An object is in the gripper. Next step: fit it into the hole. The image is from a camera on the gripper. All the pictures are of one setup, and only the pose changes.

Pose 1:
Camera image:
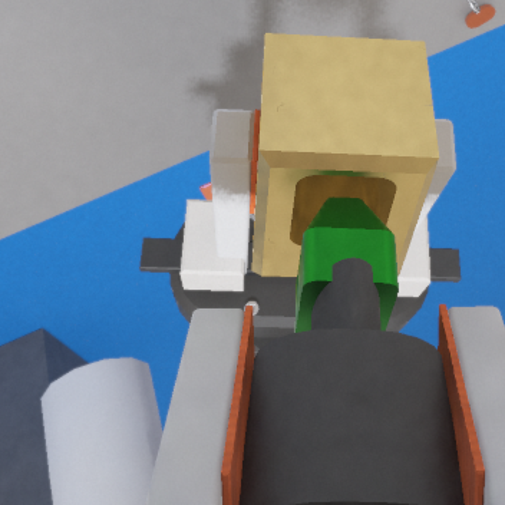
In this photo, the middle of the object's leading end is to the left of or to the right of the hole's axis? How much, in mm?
Right, 0.3 mm
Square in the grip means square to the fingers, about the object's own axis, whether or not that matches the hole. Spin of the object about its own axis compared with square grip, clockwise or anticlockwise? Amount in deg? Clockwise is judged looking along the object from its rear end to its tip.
Clockwise, 6°
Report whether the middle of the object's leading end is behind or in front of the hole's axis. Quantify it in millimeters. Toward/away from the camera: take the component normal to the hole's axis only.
In front, 1.3 mm
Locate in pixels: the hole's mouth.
(340, 214)

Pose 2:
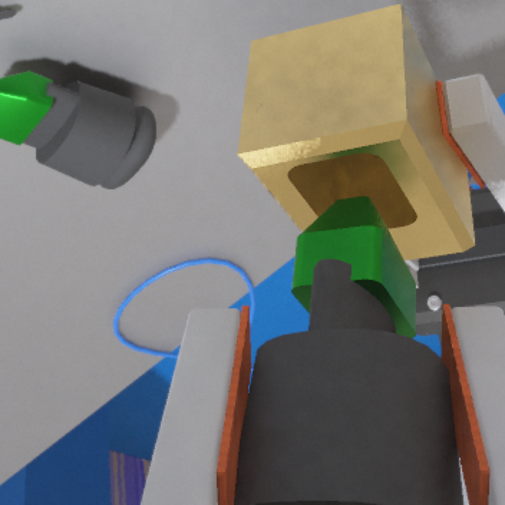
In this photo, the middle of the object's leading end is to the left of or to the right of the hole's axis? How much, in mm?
Right, 1.2 mm
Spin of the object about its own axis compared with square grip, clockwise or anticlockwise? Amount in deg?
Anticlockwise, 20°
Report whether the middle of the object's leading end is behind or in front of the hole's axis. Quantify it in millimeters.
Behind, 3.0 mm
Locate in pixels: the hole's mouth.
(354, 197)

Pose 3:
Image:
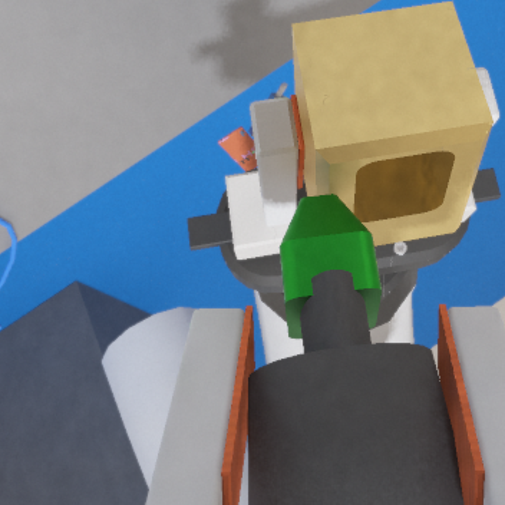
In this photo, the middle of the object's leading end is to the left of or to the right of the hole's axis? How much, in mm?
Left, 18.0 mm
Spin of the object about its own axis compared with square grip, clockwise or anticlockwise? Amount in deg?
Clockwise, 1°
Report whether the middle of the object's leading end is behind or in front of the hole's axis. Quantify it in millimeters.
In front, 4.0 mm
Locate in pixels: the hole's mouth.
(402, 188)

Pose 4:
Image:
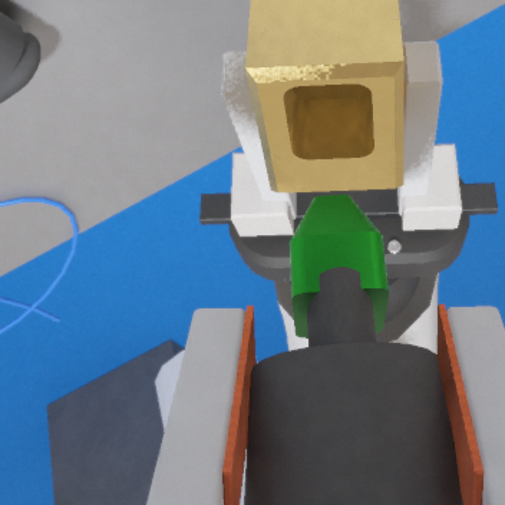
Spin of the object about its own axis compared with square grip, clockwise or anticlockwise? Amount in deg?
0°
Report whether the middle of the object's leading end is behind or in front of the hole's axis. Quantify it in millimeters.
In front, 9.5 mm
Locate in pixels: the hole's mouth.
(330, 123)
